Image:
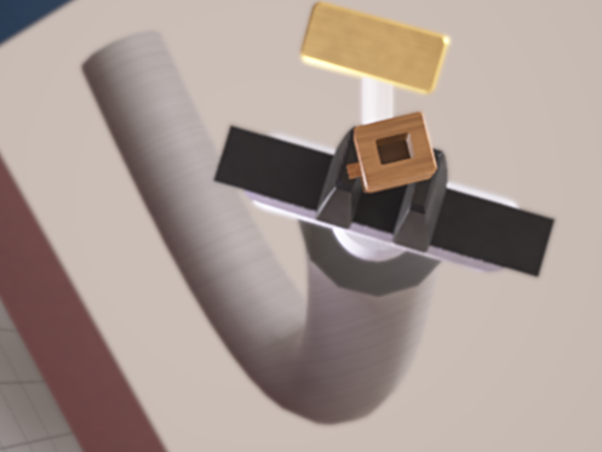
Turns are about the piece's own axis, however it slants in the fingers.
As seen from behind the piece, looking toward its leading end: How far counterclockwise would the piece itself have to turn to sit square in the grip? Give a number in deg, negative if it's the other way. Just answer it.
30
